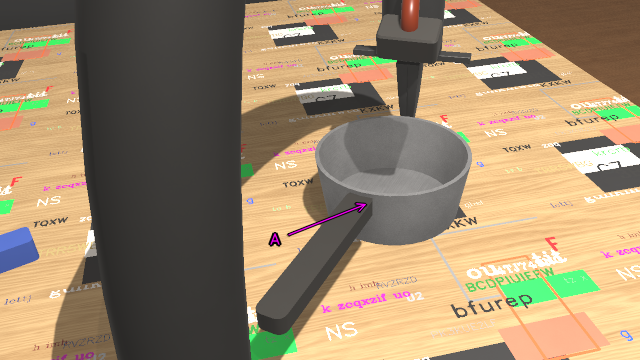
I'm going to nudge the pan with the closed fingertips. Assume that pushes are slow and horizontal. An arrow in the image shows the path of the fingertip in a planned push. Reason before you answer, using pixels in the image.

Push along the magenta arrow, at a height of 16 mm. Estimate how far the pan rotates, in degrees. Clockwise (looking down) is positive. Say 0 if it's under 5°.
Center of mass: (387, 190)
Path: (288, 234) to (365, 204)
The line of the push goes through the center of mass.
That leaves almost no lever to turn it.
Answer: 0
